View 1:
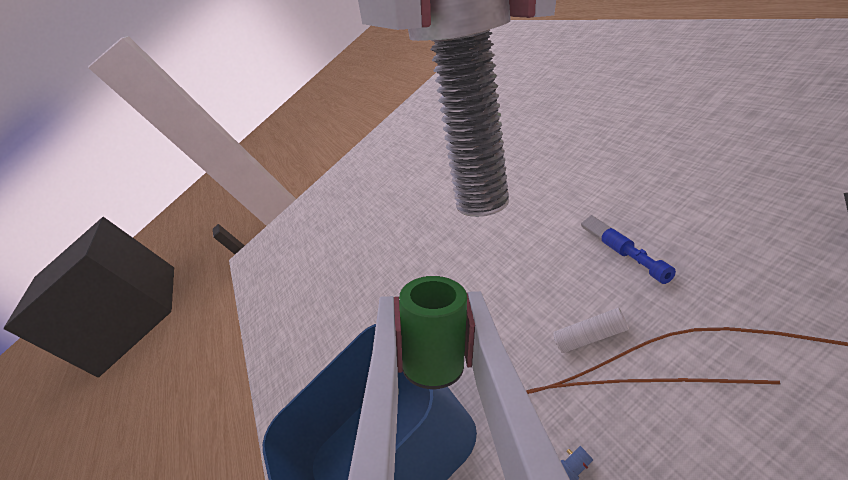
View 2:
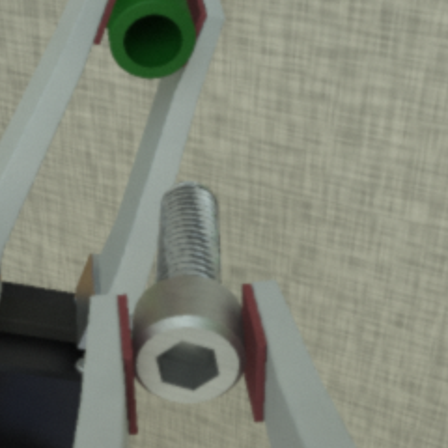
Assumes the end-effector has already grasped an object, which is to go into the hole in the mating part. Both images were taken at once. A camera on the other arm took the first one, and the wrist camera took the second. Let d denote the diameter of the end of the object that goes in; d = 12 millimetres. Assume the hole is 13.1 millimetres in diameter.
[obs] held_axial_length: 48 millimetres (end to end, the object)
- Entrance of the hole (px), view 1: [433, 294]
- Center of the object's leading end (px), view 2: [189, 204]
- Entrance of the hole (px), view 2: [153, 41]
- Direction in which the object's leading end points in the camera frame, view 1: [0.17, 0.86, 0.48]
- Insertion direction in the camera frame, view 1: [0.00, 0.86, 0.51]
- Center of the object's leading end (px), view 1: [482, 205]
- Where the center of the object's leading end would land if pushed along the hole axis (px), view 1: [475, 329]
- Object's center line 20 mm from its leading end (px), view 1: [470, 115]
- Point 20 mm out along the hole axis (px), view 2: [163, 88]
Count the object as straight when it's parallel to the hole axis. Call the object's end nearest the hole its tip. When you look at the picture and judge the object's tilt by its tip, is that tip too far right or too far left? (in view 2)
The tip is too far right.
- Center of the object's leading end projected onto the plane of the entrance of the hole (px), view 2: [168, 110]
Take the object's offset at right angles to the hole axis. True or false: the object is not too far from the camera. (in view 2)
False
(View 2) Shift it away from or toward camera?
Toward
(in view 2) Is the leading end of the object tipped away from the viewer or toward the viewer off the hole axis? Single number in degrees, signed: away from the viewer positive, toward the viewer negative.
7
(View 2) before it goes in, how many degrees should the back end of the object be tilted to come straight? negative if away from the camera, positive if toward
-7°
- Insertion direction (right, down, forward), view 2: [-0.13, -0.61, 0.78]
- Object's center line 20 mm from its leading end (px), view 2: [188, 263]
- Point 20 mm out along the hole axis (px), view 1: [433, 233]
